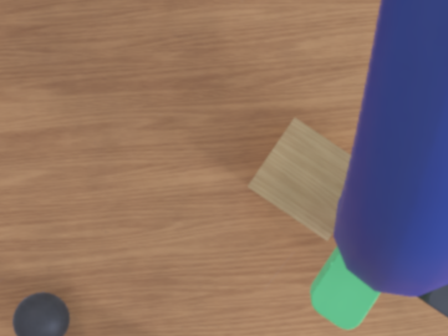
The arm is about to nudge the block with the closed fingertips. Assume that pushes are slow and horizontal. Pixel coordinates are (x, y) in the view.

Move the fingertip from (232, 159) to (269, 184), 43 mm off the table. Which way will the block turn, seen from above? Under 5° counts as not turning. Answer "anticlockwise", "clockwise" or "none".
anticlockwise

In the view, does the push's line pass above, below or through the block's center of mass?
Below it

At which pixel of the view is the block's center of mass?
(310, 179)

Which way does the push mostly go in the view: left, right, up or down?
right
